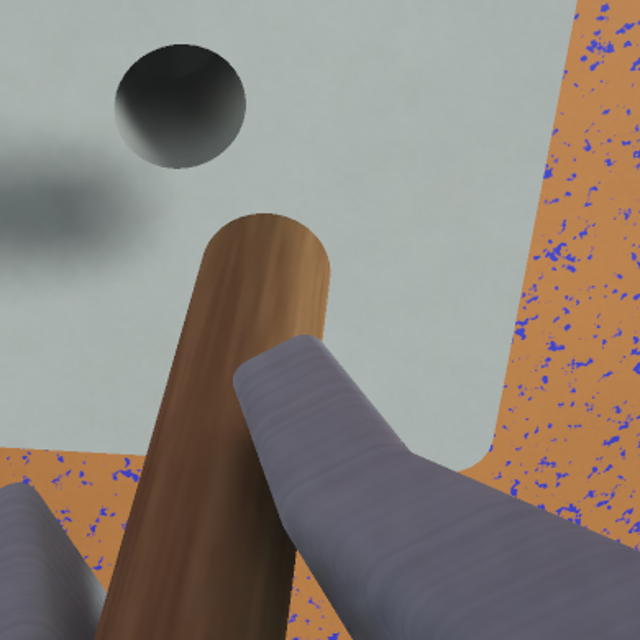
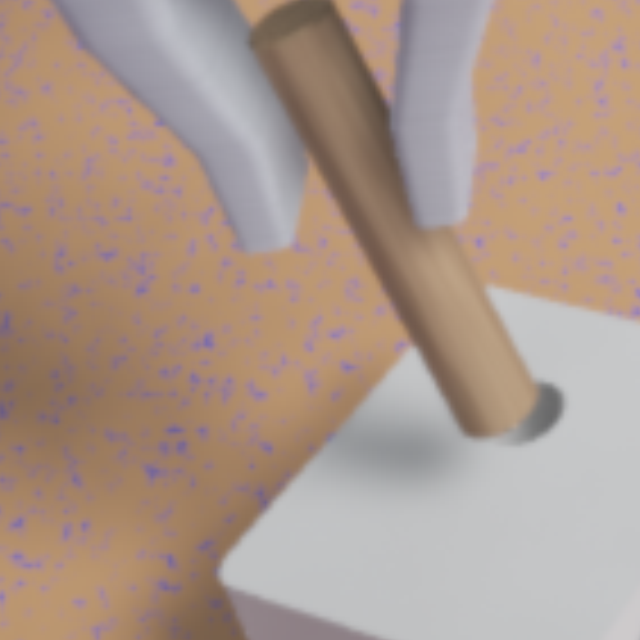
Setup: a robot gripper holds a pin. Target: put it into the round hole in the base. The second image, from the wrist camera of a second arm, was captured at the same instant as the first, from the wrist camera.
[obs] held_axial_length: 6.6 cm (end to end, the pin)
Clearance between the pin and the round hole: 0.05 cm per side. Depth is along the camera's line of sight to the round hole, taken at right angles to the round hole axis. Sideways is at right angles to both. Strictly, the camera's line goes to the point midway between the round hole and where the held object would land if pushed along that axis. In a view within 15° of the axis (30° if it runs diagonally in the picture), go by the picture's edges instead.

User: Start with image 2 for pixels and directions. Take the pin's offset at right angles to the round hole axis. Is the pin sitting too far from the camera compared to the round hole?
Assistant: No
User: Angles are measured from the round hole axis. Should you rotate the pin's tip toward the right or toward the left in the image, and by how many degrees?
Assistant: Toward the left, 7°
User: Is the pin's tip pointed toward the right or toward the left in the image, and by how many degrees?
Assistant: Toward the right, 7°
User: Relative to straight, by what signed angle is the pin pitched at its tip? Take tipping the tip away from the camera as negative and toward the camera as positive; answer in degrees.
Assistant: +7°
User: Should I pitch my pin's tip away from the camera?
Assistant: Yes.
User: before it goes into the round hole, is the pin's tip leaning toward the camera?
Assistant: yes
